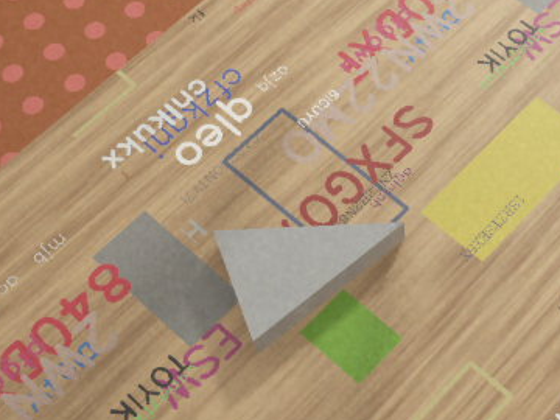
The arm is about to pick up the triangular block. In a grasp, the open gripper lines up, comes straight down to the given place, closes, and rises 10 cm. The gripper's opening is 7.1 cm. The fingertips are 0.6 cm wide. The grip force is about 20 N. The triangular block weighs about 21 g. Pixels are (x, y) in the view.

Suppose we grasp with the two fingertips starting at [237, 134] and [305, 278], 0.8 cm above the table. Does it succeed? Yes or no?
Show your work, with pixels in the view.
Way in: a finger hits the triangular block at [298, 276].
Answer: No
